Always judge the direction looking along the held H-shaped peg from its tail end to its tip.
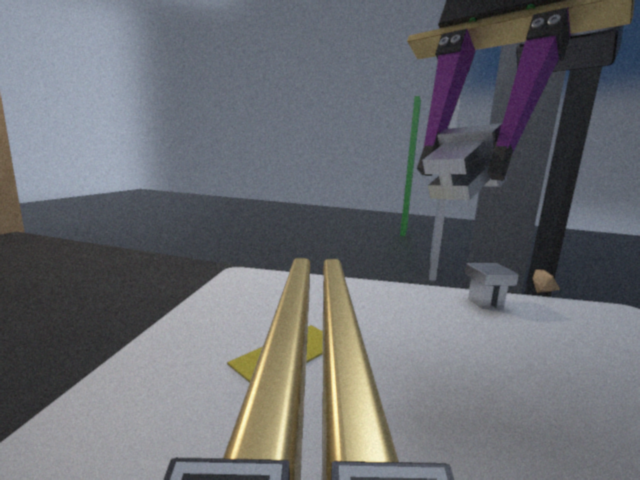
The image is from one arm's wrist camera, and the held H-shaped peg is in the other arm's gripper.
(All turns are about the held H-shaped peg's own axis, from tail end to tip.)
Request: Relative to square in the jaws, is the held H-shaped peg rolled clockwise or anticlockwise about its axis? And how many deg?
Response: Clockwise, 5°

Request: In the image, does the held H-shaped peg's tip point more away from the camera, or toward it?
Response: Toward

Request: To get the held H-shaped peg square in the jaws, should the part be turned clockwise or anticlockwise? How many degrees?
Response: Anticlockwise, 5°
